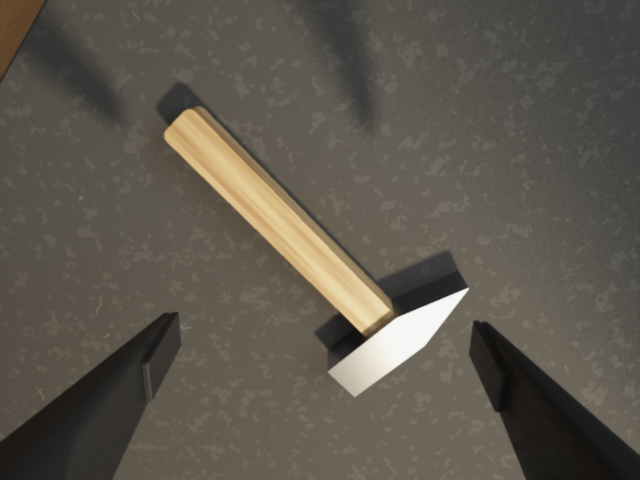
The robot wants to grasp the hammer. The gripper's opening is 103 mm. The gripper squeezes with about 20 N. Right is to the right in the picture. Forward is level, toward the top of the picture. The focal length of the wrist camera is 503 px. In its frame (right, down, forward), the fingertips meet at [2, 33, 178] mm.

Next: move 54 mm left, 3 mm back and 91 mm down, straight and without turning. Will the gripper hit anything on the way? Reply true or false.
true
